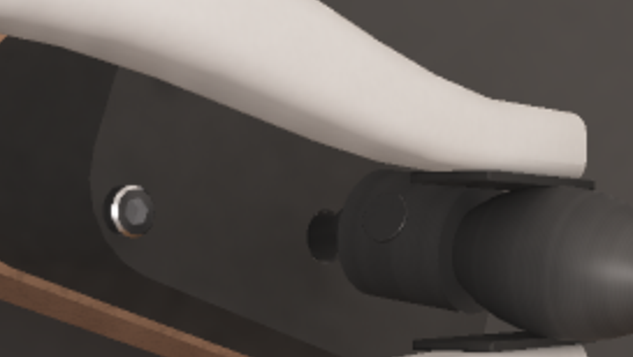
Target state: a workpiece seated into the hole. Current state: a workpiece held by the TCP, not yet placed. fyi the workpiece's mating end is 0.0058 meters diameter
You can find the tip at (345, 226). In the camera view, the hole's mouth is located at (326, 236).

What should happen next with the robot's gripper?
Swing the workpiece's tail end 5° toward the top of the picture, pivoting on its tip. Shift the workpiece 1 mm toward the bottom of the picture and 4 mm away from the viewer. Then slide it straight in.

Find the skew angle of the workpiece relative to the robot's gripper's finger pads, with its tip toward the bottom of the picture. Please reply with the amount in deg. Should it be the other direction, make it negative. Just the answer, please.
-8
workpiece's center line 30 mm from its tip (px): (562, 262)
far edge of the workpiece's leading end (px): (358, 227)
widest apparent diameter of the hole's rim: 50 px
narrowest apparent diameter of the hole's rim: 35 px
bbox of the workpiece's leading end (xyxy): [332, 207, 359, 245]
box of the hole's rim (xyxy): [308, 211, 343, 261]
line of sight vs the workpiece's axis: 49°
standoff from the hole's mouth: 6 mm
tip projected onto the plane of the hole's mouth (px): (304, 224)
